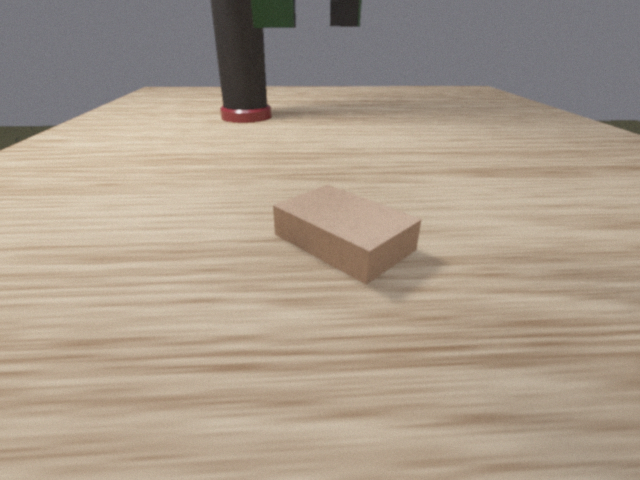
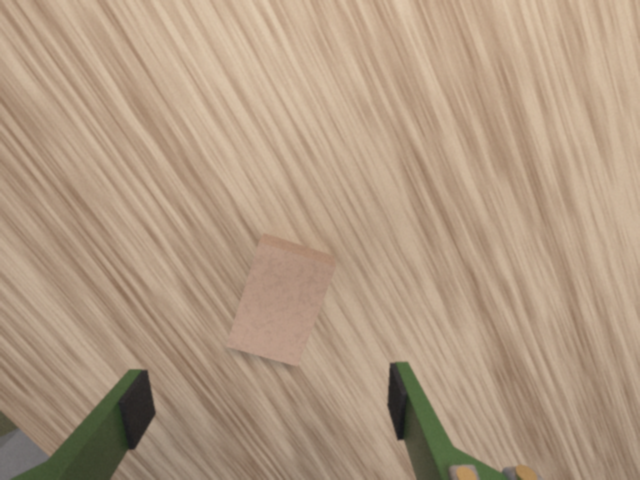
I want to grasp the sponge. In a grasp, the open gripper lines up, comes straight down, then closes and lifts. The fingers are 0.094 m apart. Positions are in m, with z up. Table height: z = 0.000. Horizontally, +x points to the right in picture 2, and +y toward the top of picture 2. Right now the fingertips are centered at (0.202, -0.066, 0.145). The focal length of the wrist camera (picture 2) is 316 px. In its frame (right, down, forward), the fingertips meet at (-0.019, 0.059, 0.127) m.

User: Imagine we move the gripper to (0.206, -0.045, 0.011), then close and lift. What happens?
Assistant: A finger catches its edge, and pushes it aside.
